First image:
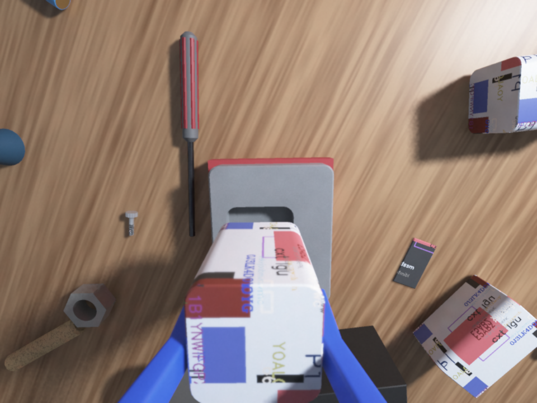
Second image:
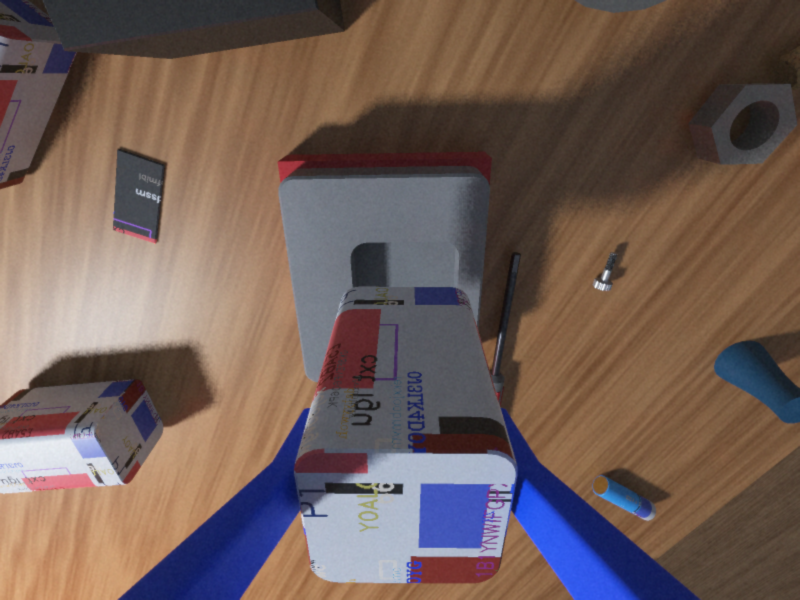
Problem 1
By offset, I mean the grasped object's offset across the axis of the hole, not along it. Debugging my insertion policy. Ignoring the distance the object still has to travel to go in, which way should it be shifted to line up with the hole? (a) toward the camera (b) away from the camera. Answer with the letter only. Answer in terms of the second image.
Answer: a
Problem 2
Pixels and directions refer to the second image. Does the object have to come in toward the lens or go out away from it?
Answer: in
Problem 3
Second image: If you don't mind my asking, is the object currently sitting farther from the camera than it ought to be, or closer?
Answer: farther
